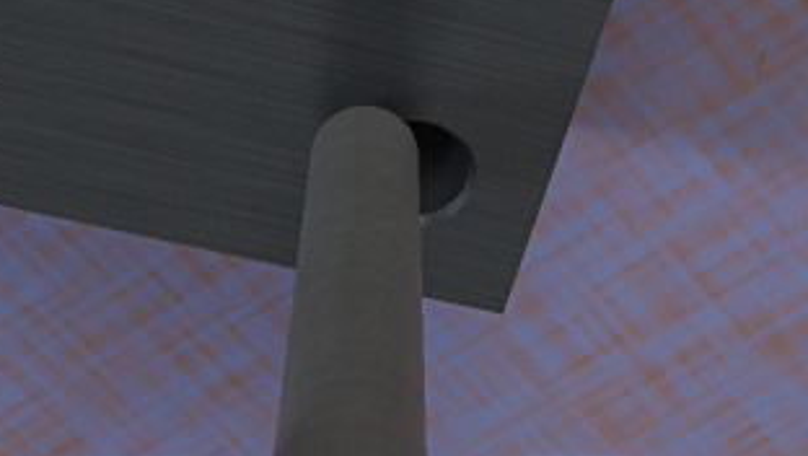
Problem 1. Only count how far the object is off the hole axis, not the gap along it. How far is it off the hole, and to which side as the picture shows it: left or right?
3.8 mm to the left

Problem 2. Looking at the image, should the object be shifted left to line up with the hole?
No

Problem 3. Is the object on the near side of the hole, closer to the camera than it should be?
Yes

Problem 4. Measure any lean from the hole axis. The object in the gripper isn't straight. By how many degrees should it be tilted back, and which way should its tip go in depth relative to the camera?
15°, tip toward the camera

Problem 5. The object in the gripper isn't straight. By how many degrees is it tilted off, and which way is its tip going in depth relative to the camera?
15°, tip away from the camera
